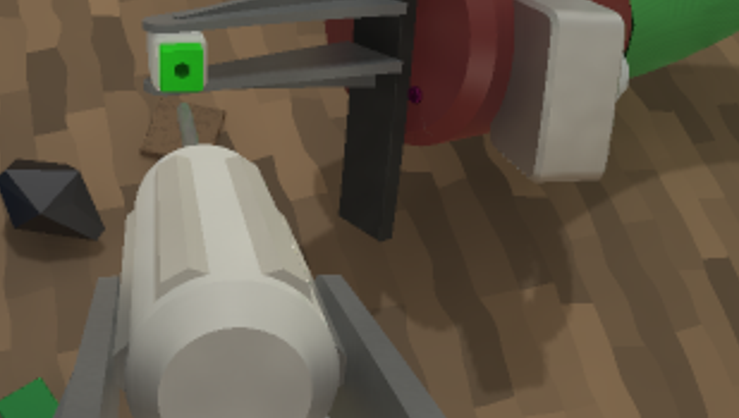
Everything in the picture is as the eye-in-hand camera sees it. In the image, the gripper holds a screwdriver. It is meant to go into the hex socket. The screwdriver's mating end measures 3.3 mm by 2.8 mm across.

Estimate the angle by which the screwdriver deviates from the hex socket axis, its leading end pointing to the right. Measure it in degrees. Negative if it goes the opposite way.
1

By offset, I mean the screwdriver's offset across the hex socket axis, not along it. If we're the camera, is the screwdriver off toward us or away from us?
away from us

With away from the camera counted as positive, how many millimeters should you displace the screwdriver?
-8.0 mm

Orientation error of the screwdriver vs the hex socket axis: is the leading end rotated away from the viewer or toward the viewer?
Away

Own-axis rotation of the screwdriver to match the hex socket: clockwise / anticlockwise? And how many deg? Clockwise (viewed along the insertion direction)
Can't tell exactly from this view: probably between 41 degrees clockwise and 0 degrees. A closer look or another angle would help.
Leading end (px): (183, 108)
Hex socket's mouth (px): (182, 70)
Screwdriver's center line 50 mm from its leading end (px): (194, 162)
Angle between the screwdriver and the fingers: 0 degrees
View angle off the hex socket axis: 17 degrees
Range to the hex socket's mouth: 19.8 cm
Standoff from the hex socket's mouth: 2.6 mm
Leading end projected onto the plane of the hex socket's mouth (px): (182, 105)
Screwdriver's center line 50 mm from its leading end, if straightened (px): (212, 200)
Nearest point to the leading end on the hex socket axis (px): (183, 73)
